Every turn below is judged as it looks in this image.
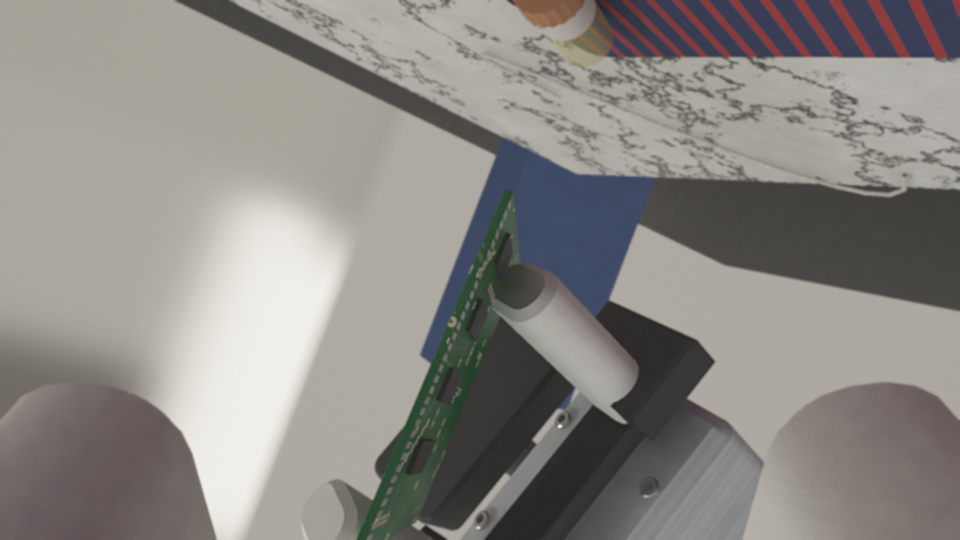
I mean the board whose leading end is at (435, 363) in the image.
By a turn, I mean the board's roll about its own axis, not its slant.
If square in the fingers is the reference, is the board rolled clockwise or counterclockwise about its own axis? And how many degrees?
Counterclockwise, 18.1 deg
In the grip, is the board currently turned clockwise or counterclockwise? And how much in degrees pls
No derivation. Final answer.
Counterclockwise, 18.1 deg
